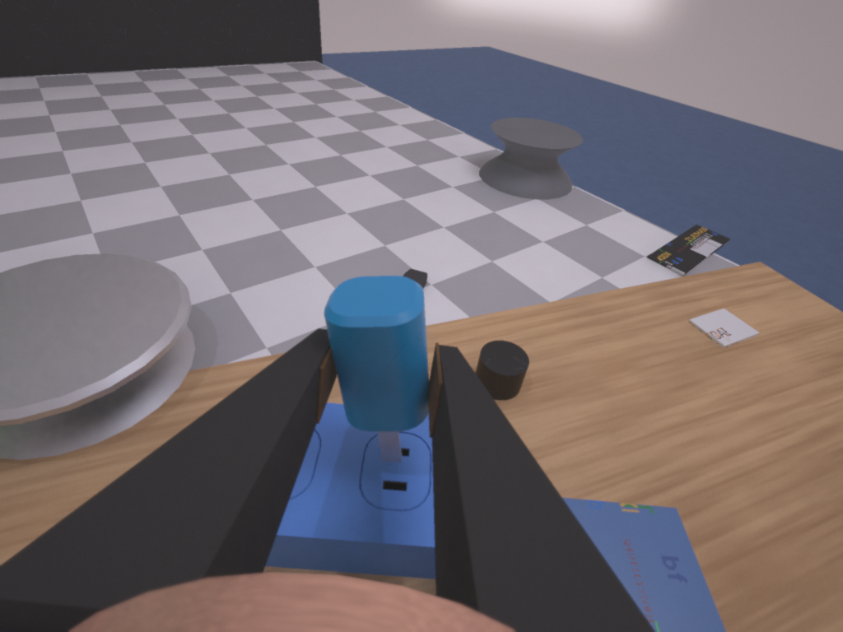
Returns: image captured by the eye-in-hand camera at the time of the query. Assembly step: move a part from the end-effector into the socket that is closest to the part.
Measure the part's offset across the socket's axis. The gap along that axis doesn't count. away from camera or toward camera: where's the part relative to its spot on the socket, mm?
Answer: away from camera, 4.6 mm

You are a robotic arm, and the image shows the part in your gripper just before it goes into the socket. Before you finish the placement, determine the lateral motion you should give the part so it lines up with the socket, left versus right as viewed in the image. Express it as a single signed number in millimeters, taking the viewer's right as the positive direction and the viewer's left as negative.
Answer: +1.3 mm

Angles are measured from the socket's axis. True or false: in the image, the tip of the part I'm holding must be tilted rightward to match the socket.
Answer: False

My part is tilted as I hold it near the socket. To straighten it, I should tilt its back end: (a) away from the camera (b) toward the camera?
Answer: b

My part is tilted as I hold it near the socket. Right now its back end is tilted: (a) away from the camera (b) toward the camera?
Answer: a

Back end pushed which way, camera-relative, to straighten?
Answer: Toward the camera.
